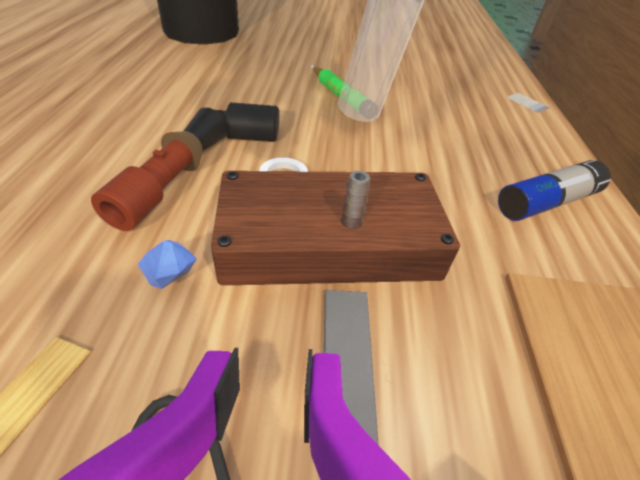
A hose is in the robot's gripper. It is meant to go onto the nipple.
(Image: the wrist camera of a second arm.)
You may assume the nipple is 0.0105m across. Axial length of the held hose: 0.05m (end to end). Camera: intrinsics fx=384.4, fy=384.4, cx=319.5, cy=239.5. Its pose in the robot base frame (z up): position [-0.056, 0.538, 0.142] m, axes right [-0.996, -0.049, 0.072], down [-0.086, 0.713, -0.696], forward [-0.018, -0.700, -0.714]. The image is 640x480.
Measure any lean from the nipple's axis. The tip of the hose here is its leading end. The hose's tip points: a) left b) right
a

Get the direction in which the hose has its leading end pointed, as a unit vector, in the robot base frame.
[0.15, -0.09, -0.98]

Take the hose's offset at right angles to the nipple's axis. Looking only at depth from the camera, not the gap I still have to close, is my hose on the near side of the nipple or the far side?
It's on the far side.

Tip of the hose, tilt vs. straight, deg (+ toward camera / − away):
-4°

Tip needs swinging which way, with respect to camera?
Toward the camera.

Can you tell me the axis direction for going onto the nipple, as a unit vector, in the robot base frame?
[0.00, 0.00, -1.00]

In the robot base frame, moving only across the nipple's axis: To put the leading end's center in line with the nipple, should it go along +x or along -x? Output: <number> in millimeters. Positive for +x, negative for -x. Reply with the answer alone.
-4.4

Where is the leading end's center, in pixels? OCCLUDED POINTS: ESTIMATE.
x=358, y=109

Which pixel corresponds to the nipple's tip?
x=359, y=176

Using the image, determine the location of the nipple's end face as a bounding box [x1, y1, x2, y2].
[350, 170, 369, 182]

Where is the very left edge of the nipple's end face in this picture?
x=350, y=175

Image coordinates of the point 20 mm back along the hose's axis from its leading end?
x=376, y=56

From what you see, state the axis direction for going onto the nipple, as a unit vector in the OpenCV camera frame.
[-0.07, 0.70, 0.71]

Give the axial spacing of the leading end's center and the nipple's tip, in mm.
26.9

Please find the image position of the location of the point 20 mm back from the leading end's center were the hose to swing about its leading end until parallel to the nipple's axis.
x=367, y=53

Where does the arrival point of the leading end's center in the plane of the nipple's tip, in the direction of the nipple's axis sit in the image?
x=349, y=169
